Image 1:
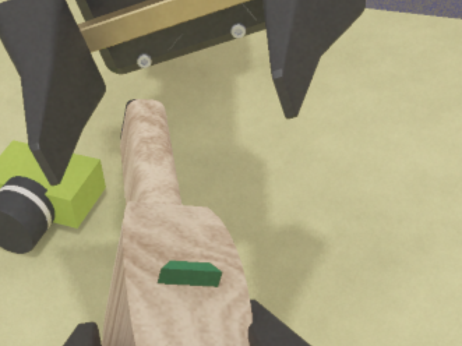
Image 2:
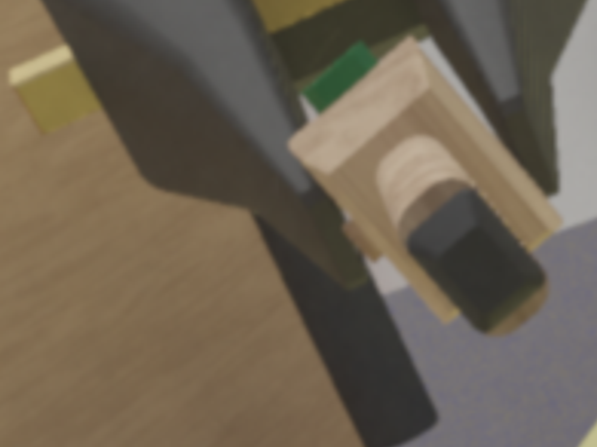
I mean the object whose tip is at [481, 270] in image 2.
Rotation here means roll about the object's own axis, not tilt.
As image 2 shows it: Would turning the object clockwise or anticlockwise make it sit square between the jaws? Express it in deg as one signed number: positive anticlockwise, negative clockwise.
-16
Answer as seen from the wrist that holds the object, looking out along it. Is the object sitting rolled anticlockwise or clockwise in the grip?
Clockwise
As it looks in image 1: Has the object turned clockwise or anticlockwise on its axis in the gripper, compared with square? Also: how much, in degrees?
16° clockwise
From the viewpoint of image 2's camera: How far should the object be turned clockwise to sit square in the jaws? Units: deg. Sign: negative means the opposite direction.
16
